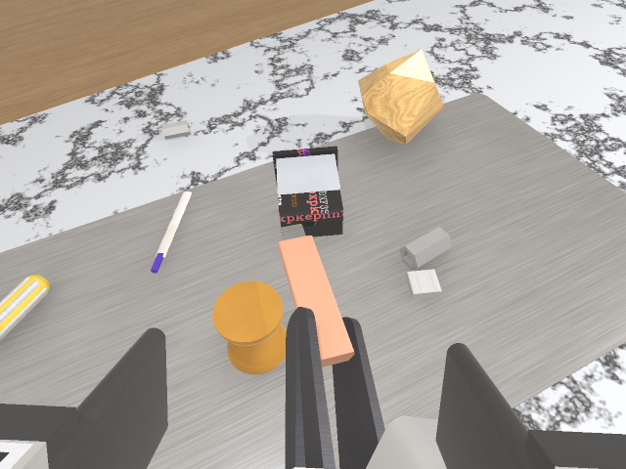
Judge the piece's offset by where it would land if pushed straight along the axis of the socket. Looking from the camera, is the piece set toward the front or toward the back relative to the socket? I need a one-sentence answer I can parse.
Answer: It is set toward the front.

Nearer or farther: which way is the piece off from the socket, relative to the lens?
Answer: Nearer

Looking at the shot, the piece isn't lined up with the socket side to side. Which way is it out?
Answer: Left

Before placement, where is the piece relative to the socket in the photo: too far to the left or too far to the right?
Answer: It's too far to the left.

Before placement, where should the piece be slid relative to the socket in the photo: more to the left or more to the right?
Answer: It should be slid more to the right.

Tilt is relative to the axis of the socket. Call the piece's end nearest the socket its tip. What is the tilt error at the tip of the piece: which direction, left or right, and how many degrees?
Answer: Left, 11°

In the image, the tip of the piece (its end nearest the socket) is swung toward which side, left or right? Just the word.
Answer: left
